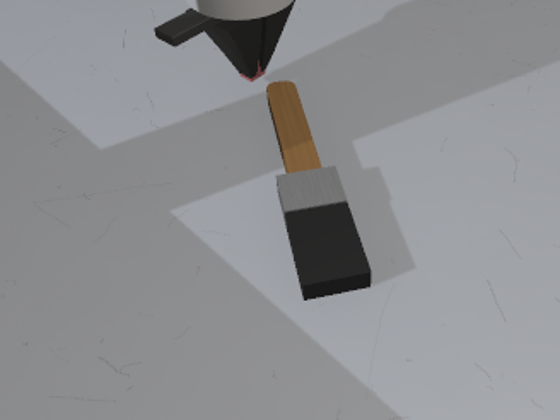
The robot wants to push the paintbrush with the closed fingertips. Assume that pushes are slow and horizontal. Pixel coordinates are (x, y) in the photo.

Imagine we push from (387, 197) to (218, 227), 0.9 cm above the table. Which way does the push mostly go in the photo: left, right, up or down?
left

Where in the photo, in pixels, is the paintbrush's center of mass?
(307, 182)

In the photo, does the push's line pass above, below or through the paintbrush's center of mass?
Below it

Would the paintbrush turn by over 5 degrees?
Yes
